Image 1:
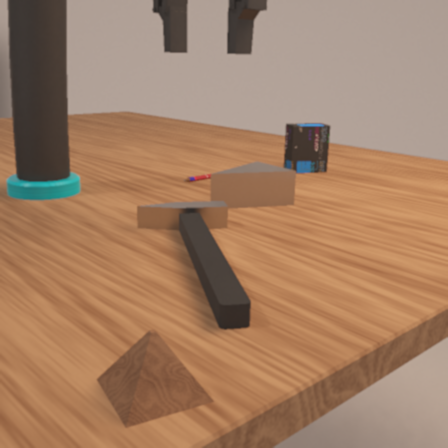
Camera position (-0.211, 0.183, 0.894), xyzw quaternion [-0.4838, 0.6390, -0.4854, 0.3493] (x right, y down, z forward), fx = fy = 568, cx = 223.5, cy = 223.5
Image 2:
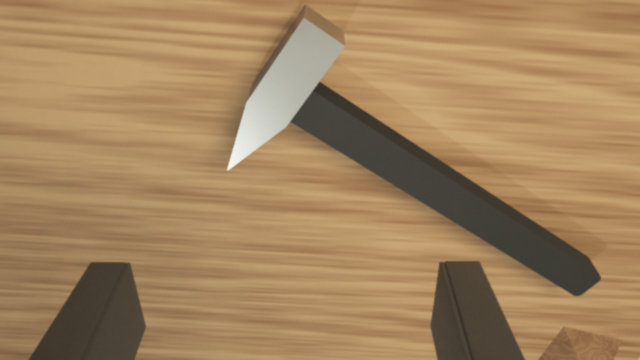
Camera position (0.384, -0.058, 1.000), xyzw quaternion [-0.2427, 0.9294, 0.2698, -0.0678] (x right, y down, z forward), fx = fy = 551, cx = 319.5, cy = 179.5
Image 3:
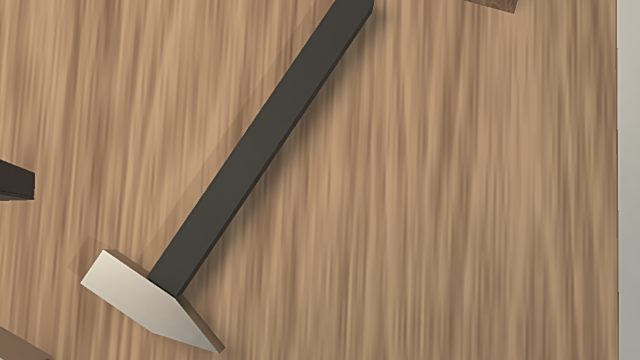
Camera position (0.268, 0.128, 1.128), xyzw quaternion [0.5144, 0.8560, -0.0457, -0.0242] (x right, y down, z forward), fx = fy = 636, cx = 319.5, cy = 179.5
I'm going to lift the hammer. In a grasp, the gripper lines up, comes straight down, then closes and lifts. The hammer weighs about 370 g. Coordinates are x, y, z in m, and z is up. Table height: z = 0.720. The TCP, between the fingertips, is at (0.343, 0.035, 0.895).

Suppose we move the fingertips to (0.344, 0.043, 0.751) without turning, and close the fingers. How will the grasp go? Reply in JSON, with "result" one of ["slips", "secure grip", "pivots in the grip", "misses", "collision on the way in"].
{"result": "misses"}
